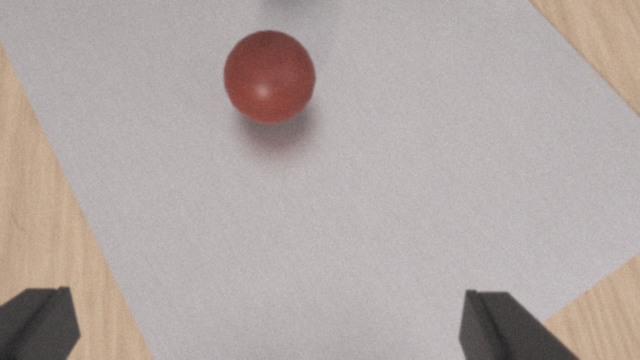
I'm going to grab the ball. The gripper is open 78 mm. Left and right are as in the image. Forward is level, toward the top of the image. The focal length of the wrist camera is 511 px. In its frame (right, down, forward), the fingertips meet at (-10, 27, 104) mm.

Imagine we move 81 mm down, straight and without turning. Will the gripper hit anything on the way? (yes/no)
no

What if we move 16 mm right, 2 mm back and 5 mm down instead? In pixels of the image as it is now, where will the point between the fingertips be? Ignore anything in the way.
(348, 326)

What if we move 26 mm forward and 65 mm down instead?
(288, 256)

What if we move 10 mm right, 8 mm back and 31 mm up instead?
(321, 345)

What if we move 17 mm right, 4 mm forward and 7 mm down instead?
(352, 297)

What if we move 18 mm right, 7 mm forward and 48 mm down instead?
(345, 308)
